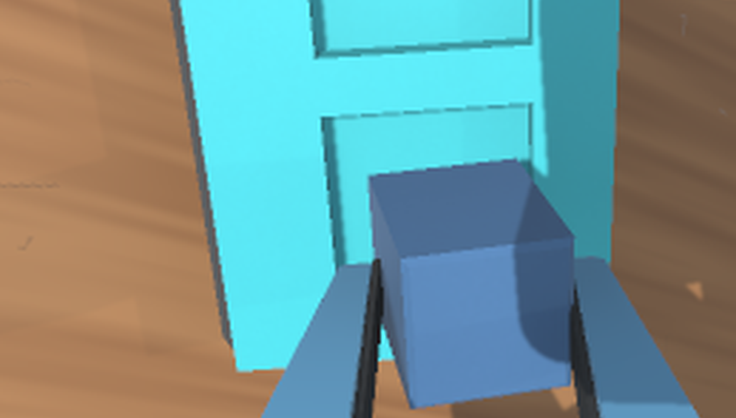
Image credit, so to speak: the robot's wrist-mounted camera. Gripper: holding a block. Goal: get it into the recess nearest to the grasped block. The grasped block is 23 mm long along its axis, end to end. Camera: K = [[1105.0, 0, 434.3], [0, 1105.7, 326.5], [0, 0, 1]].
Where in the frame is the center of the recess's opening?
(432,208)
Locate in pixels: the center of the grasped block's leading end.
(444,233)
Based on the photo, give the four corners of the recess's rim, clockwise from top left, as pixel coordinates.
(320,117), (533,102), (533,291), (338,306)
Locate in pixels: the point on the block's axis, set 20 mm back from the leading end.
(484,314)
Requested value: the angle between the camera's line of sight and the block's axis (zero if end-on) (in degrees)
27°
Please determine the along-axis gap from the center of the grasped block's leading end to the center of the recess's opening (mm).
7 mm
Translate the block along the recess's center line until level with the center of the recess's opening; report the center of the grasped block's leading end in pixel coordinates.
(439,208)
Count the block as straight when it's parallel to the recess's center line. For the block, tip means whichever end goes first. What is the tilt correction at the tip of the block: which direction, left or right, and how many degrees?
Right, 7°
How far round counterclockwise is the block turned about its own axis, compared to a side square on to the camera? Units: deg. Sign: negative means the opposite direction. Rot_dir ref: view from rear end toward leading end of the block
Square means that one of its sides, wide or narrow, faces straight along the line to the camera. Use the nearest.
-22
